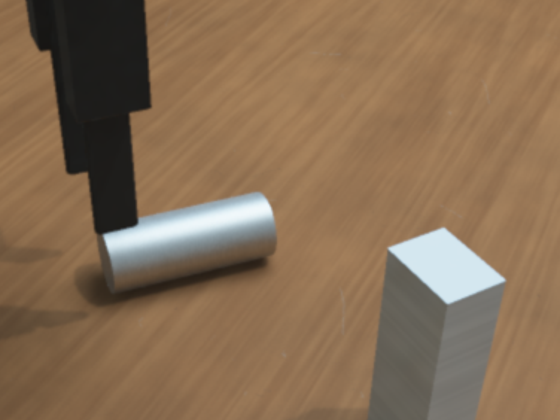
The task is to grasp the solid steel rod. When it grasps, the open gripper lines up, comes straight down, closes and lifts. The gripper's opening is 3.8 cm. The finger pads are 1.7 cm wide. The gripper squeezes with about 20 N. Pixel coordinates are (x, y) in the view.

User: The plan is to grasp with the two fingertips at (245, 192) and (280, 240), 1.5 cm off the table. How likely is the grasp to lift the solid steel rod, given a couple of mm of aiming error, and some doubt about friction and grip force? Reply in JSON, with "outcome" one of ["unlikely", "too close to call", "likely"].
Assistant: {"outcome": "too close to call"}
